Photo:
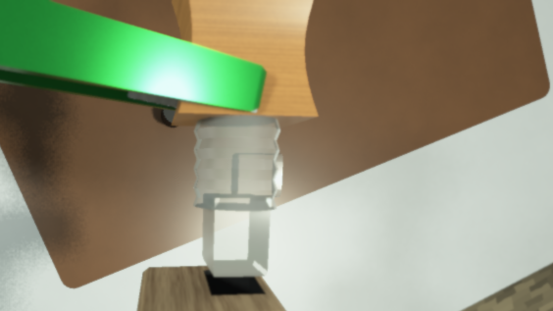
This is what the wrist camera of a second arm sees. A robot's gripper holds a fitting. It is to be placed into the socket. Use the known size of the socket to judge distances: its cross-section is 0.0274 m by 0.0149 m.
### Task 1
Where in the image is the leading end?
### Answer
(232, 267)
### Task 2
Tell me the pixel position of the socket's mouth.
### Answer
(231, 281)
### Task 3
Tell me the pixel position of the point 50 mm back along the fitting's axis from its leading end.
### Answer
(237, 85)
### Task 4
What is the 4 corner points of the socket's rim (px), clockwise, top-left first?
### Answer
(203, 270), (249, 268), (266, 294), (210, 295)
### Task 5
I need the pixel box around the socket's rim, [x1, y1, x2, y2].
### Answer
[203, 268, 266, 295]
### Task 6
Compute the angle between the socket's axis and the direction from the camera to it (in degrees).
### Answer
74 degrees
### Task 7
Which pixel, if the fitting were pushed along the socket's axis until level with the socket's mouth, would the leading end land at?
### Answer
(231, 281)
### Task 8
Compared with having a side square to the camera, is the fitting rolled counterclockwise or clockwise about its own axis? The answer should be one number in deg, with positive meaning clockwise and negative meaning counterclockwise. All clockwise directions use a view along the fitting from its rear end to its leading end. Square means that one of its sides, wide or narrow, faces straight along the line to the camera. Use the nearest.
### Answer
-10
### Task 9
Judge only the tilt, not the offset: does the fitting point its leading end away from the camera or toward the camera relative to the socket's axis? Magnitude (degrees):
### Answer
toward, 4 degrees
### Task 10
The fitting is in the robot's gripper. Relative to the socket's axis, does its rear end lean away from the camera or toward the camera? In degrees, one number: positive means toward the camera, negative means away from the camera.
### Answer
-4
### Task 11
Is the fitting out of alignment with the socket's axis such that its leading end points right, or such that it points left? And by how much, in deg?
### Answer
left, 1 degree
